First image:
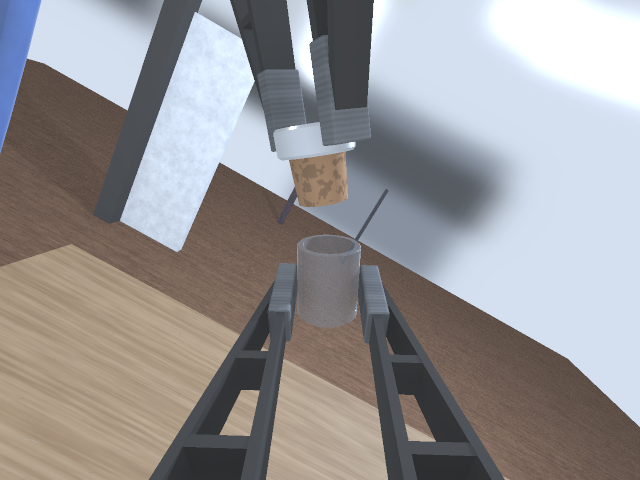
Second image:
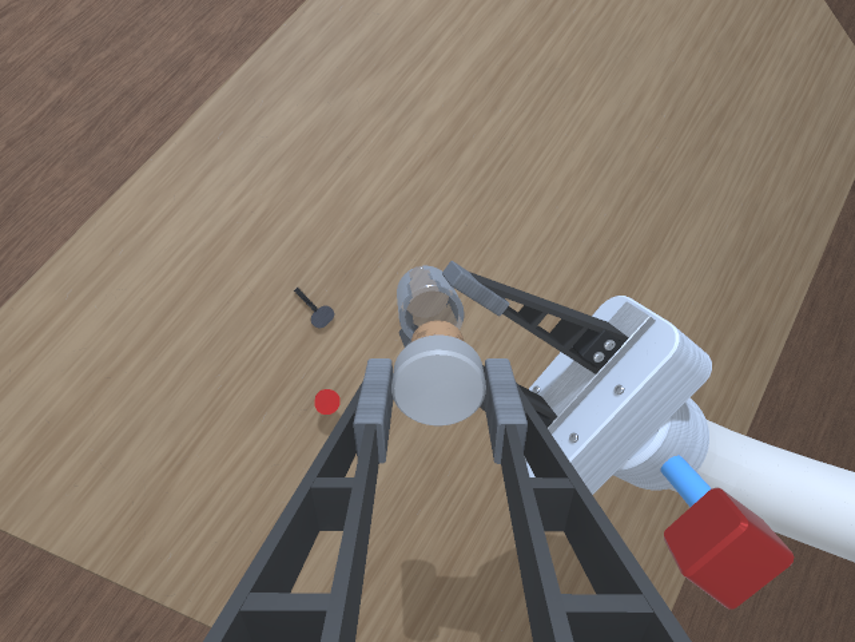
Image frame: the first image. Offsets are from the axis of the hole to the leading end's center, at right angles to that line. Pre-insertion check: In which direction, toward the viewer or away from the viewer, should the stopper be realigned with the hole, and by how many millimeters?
Away from the viewer, 2.0 mm
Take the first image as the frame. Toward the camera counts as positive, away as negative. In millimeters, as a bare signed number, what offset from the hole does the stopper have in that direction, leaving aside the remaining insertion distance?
2.0
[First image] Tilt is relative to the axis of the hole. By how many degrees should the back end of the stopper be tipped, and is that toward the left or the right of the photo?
9°, toward the right.
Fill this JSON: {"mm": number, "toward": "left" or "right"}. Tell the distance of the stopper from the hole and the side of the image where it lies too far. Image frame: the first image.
{"mm": 2.7, "toward": "left"}
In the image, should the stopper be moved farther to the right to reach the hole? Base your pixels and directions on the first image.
Yes
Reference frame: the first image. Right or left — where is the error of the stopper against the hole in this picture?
Left
